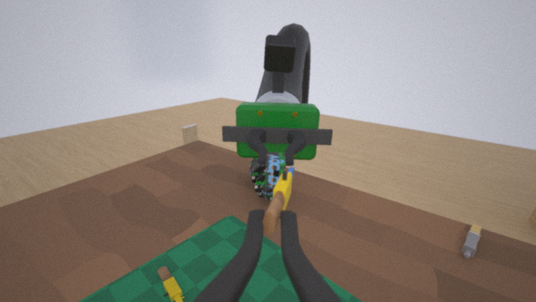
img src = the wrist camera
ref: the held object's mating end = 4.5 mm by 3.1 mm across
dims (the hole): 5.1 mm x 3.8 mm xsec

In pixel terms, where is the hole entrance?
(276, 173)
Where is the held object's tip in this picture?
(291, 170)
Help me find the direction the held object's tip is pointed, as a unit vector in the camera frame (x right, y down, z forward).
[0.23, -0.24, 0.94]
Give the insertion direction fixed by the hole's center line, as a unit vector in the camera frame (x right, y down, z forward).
[0.04, -0.35, 0.94]
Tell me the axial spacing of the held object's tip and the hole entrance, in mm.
2
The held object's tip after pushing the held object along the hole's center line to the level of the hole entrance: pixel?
(291, 169)
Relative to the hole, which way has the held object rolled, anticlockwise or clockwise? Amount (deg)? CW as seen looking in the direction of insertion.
Unclear from this view: probably between 17.0° clockwise and 22.0° anticlockwise. I'd look again from closer, or from another side.
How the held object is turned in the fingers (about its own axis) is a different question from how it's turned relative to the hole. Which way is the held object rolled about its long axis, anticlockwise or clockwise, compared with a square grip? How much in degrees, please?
Can't tell exactly from this view: somewhere between 25.0° clockwise and 14.0° anticlockwise. A closer look or another angle would help.
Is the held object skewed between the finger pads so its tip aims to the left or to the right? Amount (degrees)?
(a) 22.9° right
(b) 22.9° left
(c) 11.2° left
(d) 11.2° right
d
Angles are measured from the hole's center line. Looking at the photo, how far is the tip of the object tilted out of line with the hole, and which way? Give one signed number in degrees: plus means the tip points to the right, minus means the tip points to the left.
10.5°
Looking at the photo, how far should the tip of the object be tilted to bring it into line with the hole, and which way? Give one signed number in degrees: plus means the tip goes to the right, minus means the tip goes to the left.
-10.5°
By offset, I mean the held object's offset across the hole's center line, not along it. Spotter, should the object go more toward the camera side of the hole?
No
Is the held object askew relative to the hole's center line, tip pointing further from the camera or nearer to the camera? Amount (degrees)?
6.8° further
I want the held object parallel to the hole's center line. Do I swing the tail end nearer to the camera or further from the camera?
Further
